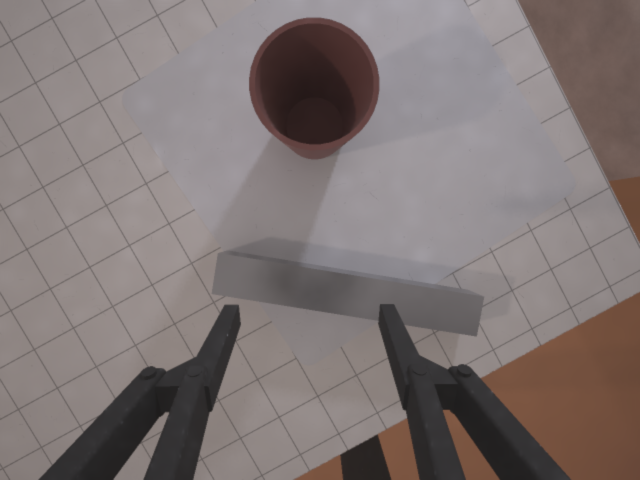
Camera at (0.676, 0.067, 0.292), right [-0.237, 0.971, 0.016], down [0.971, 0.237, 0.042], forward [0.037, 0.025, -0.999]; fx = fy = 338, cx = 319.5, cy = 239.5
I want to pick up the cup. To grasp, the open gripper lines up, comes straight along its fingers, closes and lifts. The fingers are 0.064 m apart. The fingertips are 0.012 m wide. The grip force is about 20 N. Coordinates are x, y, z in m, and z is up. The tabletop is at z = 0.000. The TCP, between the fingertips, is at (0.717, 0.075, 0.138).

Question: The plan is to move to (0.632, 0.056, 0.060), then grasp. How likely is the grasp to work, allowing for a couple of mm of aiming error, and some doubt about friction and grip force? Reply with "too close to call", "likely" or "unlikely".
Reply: unlikely
